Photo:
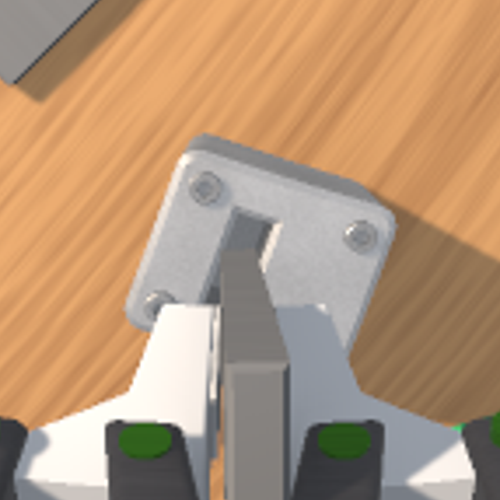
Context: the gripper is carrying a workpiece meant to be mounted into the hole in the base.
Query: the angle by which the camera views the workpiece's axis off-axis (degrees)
13°
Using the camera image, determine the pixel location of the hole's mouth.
(238, 267)
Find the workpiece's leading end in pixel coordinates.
(237, 303)
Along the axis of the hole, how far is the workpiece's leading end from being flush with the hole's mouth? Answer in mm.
Unclear from nearly end-on: roughly 10 to 25 mm. A side view would settle it.
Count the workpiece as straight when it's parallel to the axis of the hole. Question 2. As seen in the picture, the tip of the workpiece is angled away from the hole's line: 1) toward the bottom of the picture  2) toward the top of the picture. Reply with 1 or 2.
1
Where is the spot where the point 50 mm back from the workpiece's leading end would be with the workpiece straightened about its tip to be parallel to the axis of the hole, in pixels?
(240, 455)
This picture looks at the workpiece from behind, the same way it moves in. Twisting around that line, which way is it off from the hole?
Counterclockwise.
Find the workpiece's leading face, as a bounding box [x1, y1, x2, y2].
[224, 252, 251, 352]
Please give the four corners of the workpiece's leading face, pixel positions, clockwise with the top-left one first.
(224, 252), (251, 252), (251, 352), (224, 352)
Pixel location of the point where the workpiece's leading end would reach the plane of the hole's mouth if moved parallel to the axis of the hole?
(237, 270)
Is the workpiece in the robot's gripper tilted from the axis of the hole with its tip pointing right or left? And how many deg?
left, 1°
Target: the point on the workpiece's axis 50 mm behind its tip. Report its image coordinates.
(253, 426)
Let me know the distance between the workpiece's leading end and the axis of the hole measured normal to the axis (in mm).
0.4 mm
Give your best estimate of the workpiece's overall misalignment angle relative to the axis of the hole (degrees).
3°
